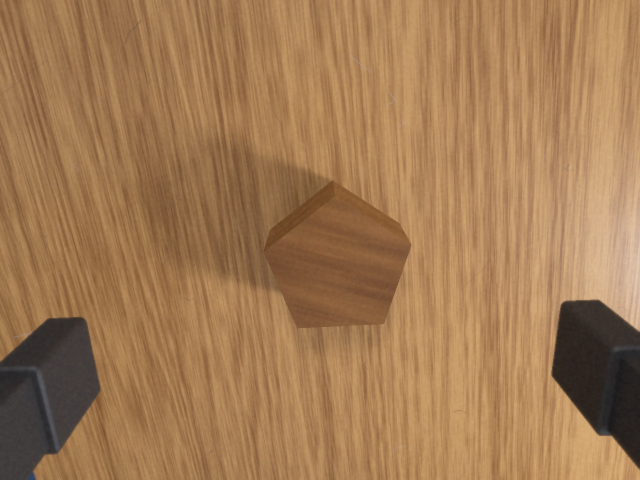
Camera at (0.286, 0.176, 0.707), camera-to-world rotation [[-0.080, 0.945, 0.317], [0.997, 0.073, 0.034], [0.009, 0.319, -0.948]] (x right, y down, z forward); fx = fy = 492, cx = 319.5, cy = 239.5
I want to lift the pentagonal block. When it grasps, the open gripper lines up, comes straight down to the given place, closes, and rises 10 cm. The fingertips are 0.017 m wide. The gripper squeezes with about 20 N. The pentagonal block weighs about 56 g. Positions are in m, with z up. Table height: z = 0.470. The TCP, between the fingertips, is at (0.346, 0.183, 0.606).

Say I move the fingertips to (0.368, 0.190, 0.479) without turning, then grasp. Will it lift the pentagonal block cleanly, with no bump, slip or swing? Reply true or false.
true

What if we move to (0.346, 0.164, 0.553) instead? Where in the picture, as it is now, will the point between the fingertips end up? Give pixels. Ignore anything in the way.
(266, 259)

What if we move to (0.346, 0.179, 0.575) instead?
(309, 290)

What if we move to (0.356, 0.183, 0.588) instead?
(320, 345)

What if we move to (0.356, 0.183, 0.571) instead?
(319, 315)

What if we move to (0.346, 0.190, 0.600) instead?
(352, 336)

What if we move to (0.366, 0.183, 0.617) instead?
(317, 449)

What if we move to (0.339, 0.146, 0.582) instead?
(191, 270)
